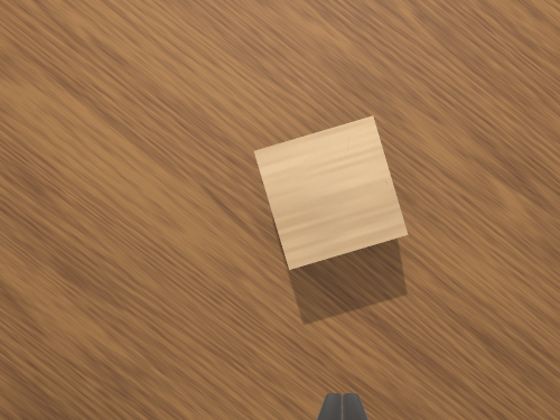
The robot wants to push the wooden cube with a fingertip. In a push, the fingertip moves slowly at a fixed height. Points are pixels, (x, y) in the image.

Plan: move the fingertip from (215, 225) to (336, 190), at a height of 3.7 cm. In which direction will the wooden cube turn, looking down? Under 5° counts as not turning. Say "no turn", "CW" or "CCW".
no turn
